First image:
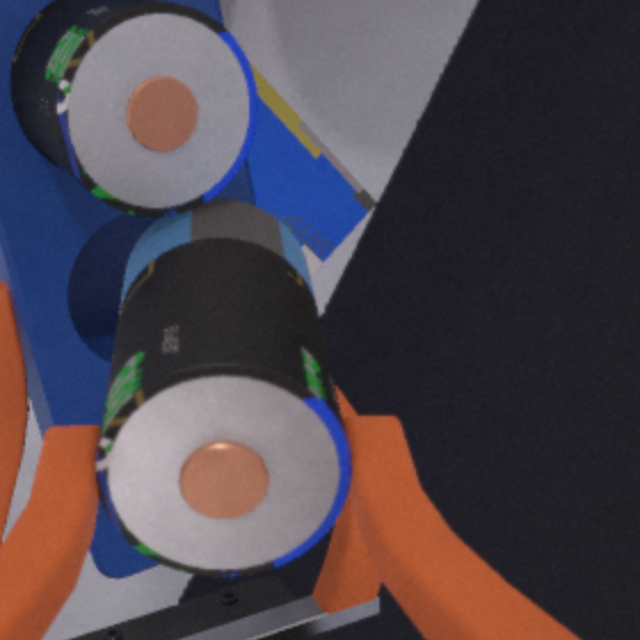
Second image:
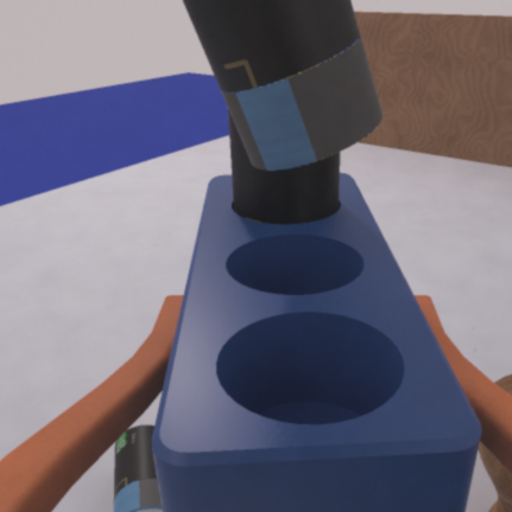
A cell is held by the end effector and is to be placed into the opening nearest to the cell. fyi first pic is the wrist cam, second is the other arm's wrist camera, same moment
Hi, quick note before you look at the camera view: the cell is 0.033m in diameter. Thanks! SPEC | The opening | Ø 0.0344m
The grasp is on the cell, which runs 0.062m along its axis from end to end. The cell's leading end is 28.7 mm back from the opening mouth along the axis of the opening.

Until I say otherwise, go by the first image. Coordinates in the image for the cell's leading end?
[217, 286]
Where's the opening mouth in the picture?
[150, 290]
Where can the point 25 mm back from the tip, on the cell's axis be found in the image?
[219, 350]
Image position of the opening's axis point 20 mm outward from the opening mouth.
[181, 321]
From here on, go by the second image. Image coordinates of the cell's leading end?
[315, 138]
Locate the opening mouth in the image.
[294, 261]
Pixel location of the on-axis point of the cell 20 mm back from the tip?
[286, 54]
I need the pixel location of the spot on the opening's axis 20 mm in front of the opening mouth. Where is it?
[294, 184]
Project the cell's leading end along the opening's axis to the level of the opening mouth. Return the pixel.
[314, 247]
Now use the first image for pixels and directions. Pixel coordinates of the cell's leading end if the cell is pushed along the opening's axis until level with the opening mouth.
[168, 246]
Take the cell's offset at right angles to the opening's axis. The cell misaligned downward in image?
No
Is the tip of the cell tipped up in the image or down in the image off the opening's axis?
up
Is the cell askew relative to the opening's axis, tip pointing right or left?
right
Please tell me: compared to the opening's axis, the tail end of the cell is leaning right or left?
left
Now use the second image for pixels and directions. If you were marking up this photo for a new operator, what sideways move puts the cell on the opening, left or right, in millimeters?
Left, 5.0 mm
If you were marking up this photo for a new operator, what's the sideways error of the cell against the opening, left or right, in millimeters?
Right, 5.0 mm
